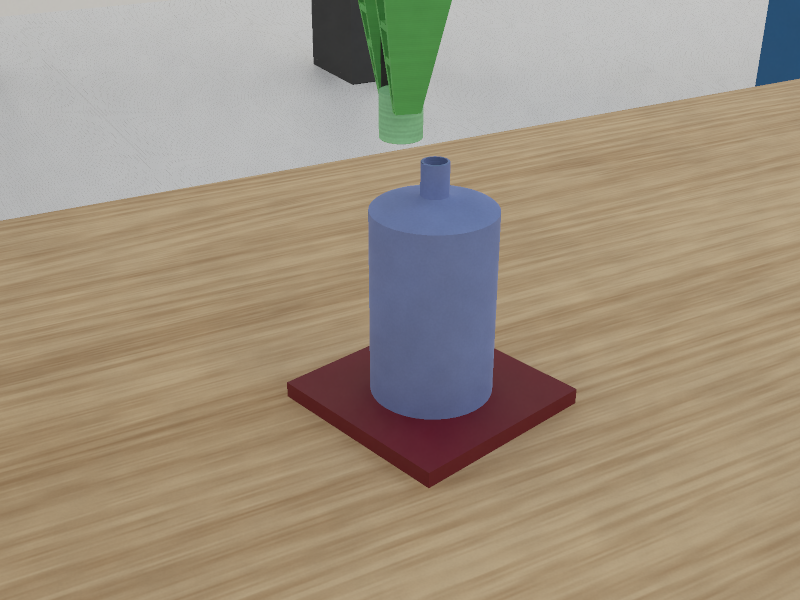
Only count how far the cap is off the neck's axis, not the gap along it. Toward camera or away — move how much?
3.2 mm away from the camera.
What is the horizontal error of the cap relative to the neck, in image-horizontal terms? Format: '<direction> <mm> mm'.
left 11.8 mm
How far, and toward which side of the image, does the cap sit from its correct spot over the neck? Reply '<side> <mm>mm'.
left 11.8mm
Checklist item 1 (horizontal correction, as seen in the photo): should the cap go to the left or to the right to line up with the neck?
Right
